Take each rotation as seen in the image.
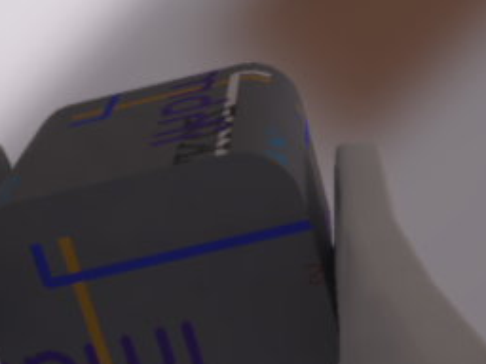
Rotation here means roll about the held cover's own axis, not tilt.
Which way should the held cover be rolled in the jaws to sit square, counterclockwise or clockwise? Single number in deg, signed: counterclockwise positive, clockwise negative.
-14
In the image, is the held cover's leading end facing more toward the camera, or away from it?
Away
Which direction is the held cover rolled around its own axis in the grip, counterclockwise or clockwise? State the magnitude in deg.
14° counterclockwise
